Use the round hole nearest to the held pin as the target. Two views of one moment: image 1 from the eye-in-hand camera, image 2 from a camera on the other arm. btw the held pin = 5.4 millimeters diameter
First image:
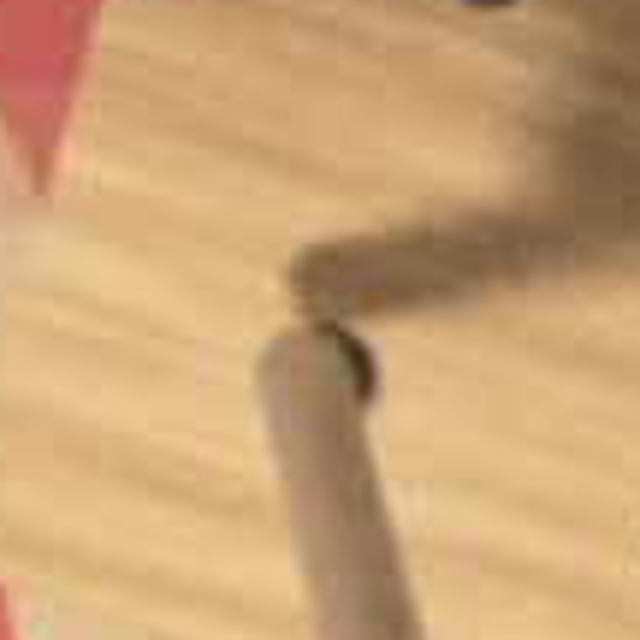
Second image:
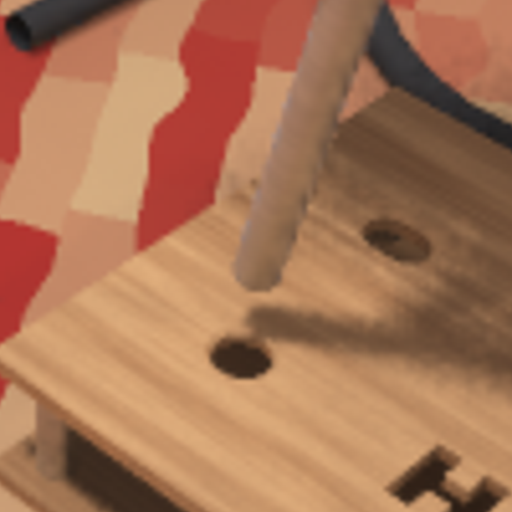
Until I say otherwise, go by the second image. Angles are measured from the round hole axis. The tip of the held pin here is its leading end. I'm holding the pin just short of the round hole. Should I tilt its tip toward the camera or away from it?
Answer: Toward the camera.
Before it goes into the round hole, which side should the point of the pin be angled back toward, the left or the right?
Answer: It should be angled back toward the right.
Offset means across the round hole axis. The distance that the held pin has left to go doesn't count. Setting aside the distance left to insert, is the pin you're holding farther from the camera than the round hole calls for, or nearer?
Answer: Farther
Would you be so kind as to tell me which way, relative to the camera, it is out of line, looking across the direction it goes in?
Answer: Away from the camera
